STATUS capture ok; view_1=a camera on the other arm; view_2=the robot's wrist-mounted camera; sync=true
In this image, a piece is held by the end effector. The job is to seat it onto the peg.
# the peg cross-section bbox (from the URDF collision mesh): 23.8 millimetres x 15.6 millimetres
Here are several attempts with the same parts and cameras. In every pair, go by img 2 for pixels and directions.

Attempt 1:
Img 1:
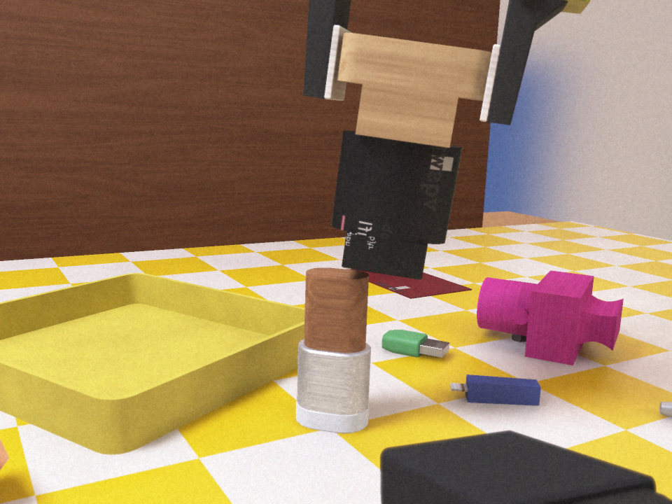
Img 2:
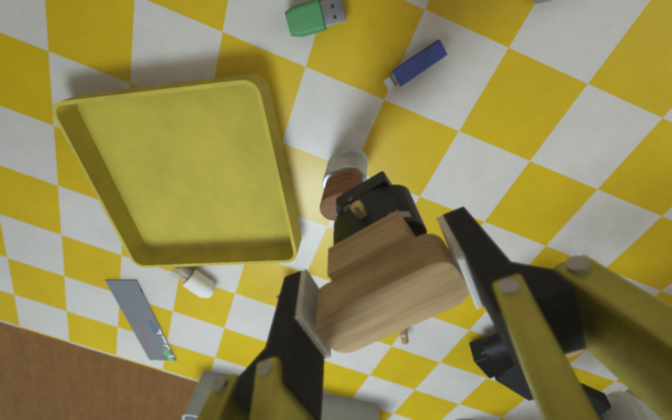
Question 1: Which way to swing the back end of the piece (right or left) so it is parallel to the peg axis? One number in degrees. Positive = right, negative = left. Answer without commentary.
-5

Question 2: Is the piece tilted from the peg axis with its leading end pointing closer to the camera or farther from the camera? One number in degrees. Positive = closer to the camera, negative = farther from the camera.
-3

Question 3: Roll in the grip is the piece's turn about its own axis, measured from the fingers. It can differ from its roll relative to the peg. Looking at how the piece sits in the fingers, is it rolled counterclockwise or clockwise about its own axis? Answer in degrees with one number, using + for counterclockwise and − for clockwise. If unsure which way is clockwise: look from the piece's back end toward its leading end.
+8
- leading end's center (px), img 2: [368, 199]
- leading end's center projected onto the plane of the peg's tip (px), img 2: [368, 195]
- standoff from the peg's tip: 4 mm

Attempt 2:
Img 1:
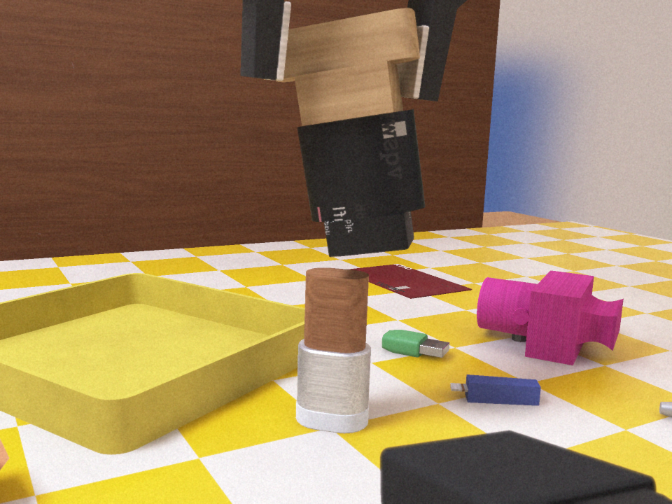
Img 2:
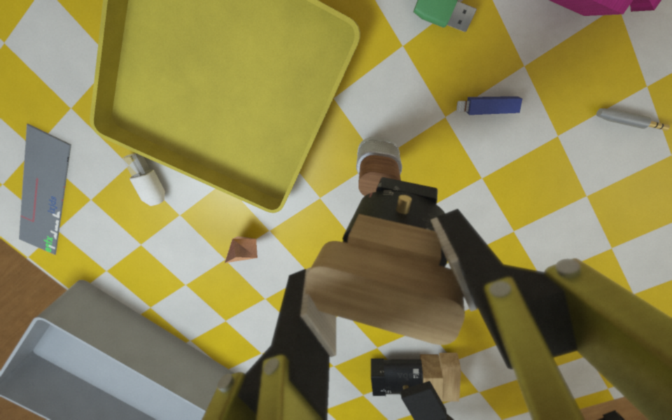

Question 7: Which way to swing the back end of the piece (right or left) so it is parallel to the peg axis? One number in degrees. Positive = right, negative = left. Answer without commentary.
+10

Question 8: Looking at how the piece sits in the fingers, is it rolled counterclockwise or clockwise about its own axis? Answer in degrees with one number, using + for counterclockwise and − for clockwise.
-33
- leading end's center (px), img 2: [405, 200]
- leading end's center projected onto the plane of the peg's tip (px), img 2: [403, 191]
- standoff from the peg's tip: 11 mm

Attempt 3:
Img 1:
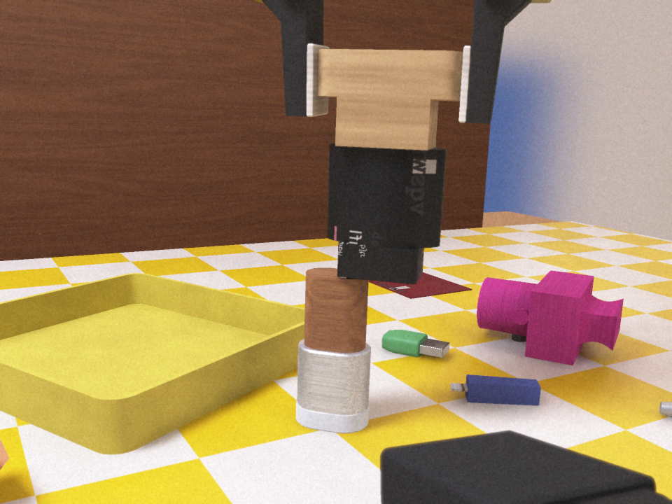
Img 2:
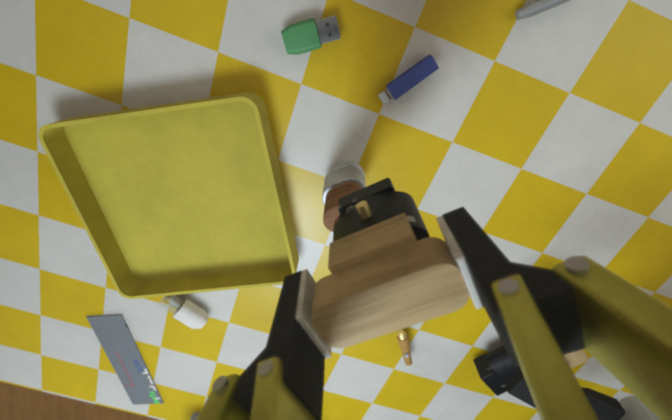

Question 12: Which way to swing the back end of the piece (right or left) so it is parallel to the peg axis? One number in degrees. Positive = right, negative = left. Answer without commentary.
0

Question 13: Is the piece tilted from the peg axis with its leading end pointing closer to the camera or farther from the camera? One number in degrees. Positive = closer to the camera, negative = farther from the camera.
0

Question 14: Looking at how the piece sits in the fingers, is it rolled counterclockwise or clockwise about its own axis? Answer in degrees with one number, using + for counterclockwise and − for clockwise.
0
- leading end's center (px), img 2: [371, 204]
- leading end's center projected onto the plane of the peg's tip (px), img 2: [371, 203]
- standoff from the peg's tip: 1 mm

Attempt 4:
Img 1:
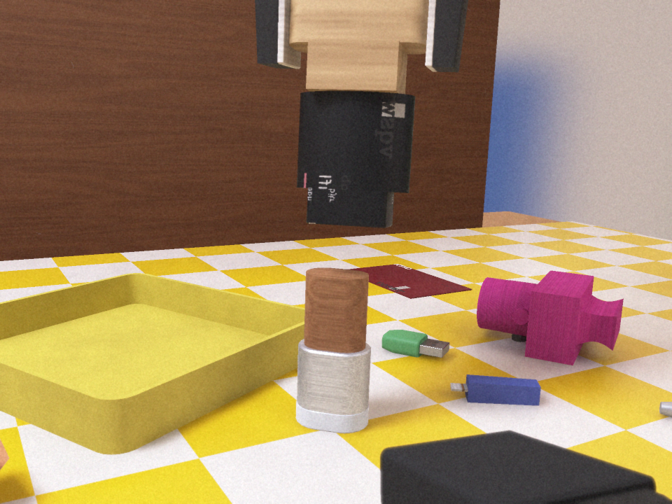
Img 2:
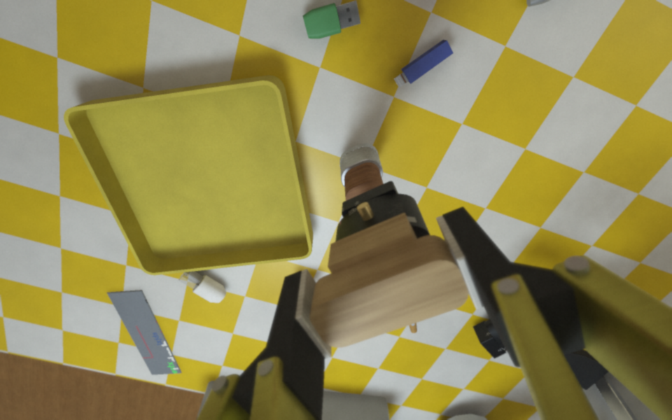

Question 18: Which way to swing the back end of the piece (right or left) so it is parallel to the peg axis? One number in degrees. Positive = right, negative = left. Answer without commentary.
+2

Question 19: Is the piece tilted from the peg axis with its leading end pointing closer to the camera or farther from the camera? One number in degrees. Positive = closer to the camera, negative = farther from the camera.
-6

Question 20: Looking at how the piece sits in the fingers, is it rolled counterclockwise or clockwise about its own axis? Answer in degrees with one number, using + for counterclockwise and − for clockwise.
+1
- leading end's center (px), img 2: [374, 207]
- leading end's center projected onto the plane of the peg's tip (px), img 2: [371, 191]
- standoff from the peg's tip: 19 mm

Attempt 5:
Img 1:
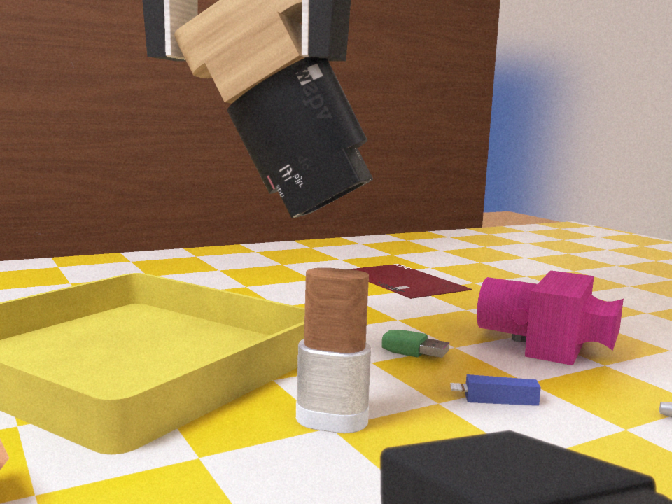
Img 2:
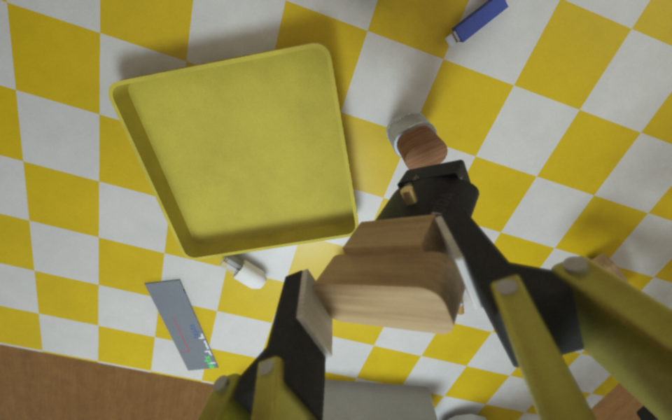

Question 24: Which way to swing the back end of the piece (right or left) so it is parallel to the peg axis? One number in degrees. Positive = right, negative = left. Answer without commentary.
+29

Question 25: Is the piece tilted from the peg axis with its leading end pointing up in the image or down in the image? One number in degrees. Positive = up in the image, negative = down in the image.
+10

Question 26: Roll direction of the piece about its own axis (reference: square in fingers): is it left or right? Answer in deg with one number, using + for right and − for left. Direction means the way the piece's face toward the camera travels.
+1
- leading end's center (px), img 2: [439, 183]
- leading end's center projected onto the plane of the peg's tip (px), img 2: [425, 162]
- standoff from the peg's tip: 28 mm
